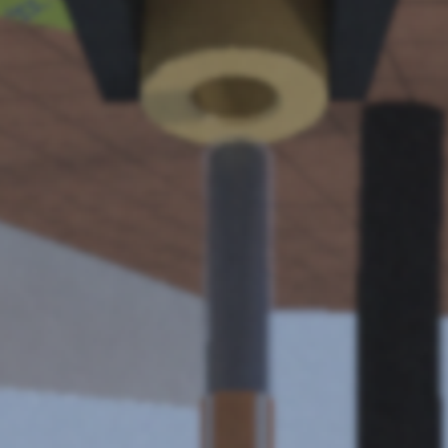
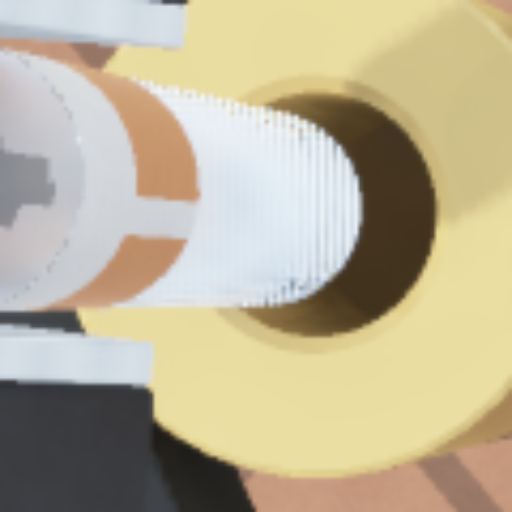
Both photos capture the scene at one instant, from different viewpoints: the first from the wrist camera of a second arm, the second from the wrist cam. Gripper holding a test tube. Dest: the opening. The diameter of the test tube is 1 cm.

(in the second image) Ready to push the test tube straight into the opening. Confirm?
Yes. It's lined up and straight, so slide it straight in.
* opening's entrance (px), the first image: [233, 101]
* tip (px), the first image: [237, 148]
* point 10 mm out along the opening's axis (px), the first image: [233, 158]
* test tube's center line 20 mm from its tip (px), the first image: [237, 271]
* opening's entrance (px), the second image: [313, 214]
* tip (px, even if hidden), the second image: [268, 208]
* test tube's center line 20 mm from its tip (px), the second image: [183, 200]
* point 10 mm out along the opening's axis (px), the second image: [276, 210]
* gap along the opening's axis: 8.1 mm
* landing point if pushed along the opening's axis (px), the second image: [299, 211]
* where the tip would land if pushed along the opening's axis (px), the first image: [238, 102]
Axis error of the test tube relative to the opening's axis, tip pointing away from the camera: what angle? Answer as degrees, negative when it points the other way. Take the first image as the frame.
0
